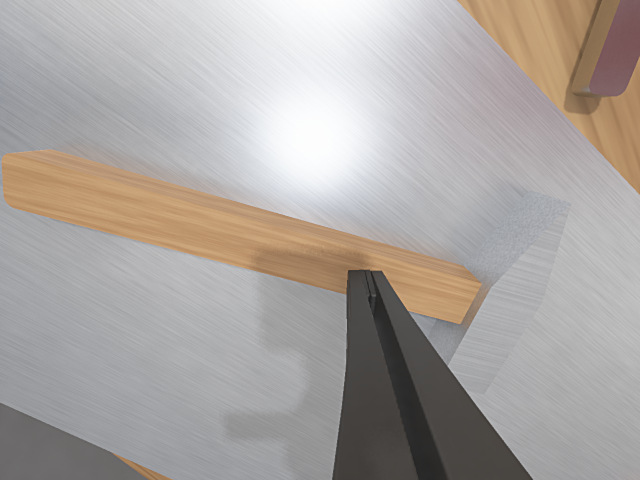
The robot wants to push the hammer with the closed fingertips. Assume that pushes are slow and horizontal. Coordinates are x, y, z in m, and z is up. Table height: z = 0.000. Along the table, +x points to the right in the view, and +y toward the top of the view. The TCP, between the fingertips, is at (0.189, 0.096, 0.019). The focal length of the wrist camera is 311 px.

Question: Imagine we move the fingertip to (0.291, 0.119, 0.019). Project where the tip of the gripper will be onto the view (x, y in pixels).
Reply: (629, 225)

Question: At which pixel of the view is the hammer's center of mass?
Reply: (459, 301)

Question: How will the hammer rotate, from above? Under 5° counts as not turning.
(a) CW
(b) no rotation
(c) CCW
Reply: a
